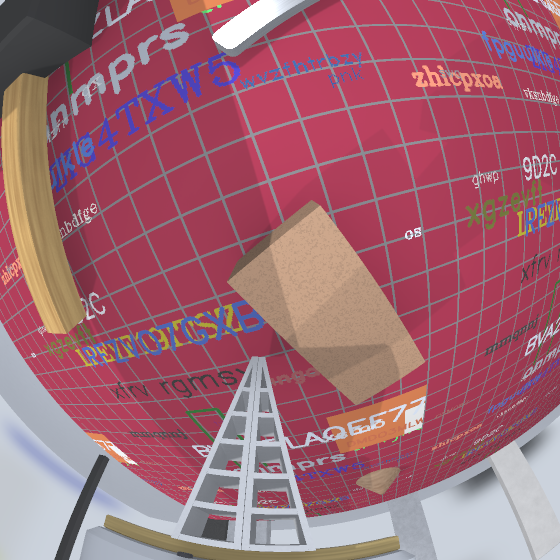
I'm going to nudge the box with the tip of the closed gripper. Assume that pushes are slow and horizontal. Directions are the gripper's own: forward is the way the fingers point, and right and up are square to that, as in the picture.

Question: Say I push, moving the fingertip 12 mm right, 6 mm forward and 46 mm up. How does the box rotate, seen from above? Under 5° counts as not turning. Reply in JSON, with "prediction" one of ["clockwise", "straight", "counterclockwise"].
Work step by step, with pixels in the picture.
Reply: The push goes from (259, 366) to (284, 285).
In the picture, it goes mostly up.
The center of mass is at (339, 315). Projected to the push's height, it's at (337, 311).
The push's line passes left of the center of mass.
Pushing up, left of the center of mass, turns it clockwise.
Answer: {"prediction": "clockwise"}
